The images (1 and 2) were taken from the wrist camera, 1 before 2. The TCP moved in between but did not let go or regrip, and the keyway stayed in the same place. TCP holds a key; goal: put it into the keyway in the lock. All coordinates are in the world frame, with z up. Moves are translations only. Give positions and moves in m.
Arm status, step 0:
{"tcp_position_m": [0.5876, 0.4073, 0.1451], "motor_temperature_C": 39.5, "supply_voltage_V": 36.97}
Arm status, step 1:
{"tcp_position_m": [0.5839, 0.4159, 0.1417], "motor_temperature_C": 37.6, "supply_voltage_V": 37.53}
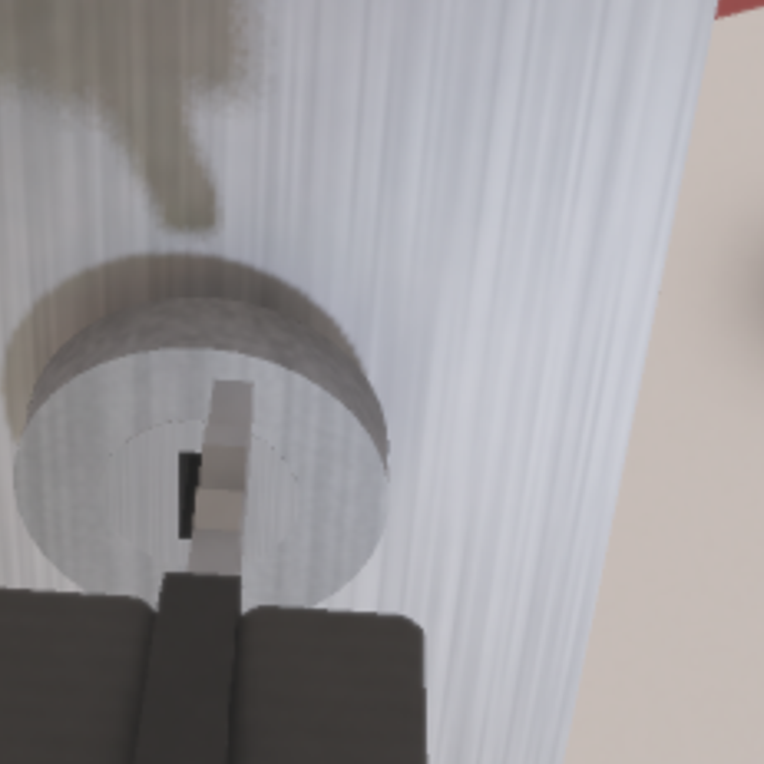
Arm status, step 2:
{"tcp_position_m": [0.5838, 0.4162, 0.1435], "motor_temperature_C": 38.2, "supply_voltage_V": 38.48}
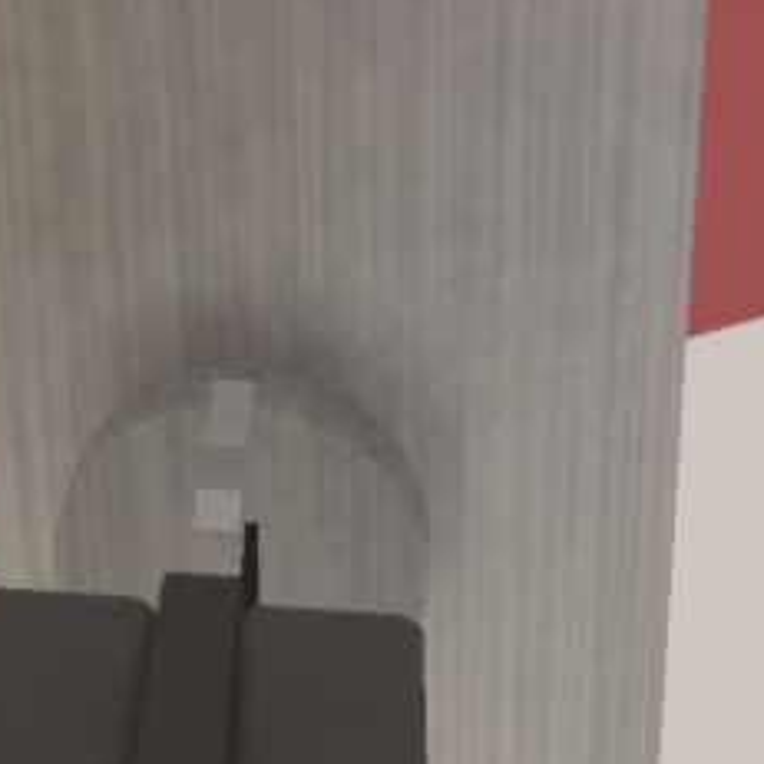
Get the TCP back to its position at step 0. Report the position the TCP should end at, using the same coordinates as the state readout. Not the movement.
[0.5876, 0.4073, 0.1451]
